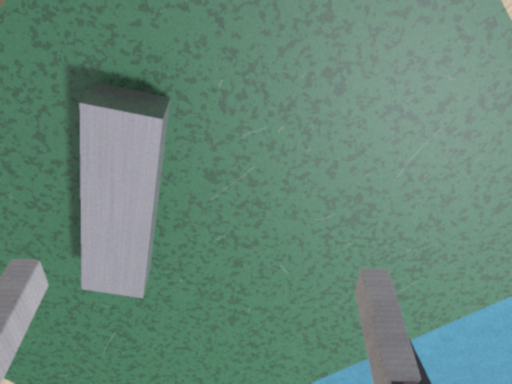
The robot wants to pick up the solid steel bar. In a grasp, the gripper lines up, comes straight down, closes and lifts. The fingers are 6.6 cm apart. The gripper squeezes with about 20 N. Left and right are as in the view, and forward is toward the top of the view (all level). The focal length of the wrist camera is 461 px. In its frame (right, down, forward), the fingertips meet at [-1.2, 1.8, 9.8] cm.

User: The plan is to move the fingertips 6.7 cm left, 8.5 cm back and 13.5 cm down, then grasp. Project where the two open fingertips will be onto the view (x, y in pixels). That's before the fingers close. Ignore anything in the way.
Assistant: [58, 196] and [176, 200]

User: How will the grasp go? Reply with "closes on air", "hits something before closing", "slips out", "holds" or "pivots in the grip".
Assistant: holds

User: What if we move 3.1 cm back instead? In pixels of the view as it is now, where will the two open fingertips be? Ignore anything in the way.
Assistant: [79, 357] and [340, 364]

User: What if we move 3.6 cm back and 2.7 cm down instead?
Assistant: [111, 287] and [326, 293]

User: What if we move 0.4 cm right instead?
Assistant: [64, 272] and [375, 280]

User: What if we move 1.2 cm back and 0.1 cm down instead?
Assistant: [60, 304] and [349, 312]

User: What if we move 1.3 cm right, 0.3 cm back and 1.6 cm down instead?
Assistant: [128, 232] and [397, 240]

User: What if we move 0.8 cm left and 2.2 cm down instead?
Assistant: [48, 206] and [312, 213]

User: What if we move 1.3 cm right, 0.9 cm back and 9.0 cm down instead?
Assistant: [175, 112] and [348, 117]
